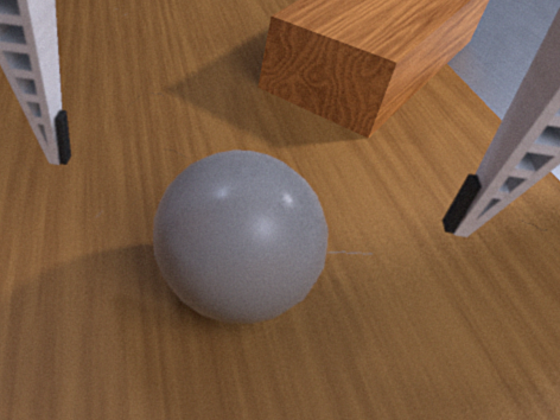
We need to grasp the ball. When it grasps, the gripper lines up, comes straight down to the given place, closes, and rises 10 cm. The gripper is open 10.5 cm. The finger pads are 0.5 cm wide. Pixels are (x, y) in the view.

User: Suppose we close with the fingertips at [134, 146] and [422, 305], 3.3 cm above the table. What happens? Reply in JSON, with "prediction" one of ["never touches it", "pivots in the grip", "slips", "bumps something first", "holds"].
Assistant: {"prediction": "holds"}
